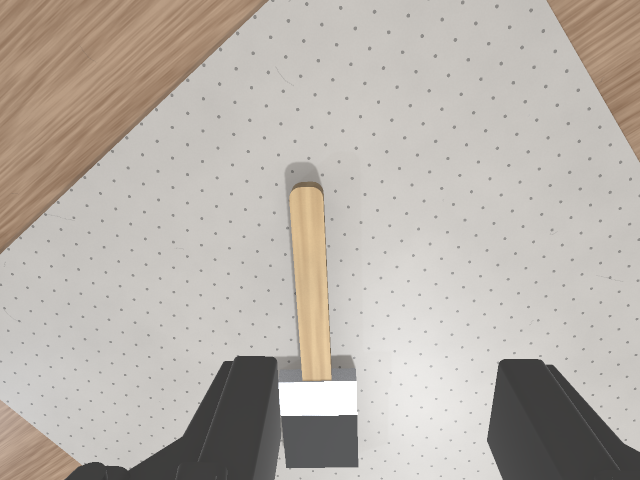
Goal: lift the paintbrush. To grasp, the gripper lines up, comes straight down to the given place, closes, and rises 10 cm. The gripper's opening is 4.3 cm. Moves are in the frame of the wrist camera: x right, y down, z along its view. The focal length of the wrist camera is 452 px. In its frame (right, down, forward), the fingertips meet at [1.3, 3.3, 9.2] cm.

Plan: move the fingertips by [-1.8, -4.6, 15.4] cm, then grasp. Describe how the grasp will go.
It's held firmly, and lifts cleanly.

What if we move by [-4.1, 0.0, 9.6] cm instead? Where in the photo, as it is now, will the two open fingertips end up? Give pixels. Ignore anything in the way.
[202, 317] and [305, 318]

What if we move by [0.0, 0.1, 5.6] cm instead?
[294, 340] and [426, 342]

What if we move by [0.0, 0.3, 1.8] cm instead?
[286, 385] and [463, 388]
